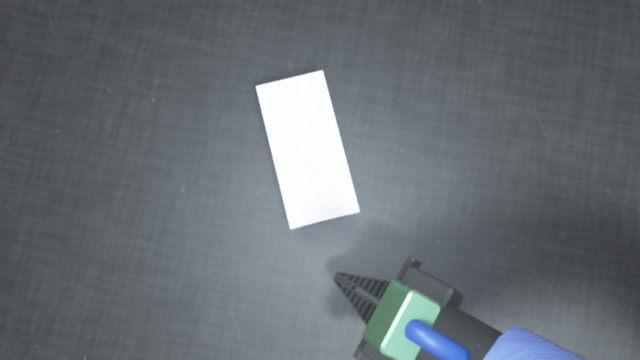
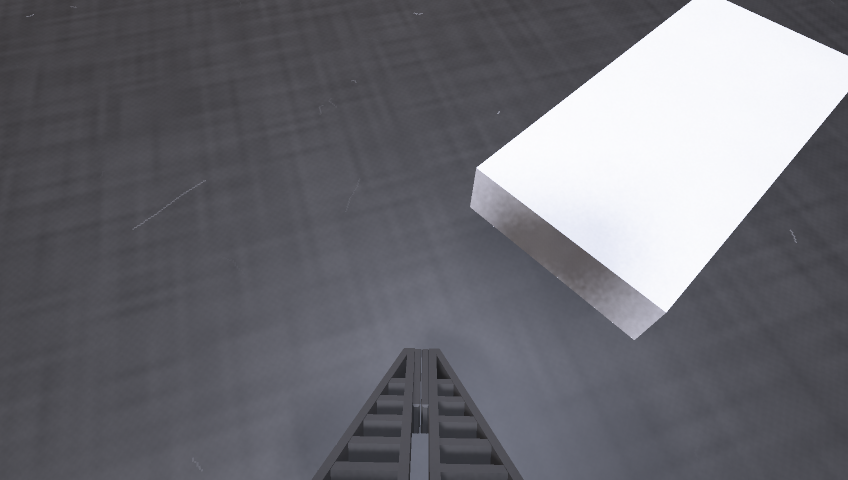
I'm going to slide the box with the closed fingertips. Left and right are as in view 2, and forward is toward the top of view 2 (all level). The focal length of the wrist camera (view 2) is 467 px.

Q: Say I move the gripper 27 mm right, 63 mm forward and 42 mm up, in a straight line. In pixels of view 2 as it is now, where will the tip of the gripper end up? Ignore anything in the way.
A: (536, 48)

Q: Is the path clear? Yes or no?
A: Yes
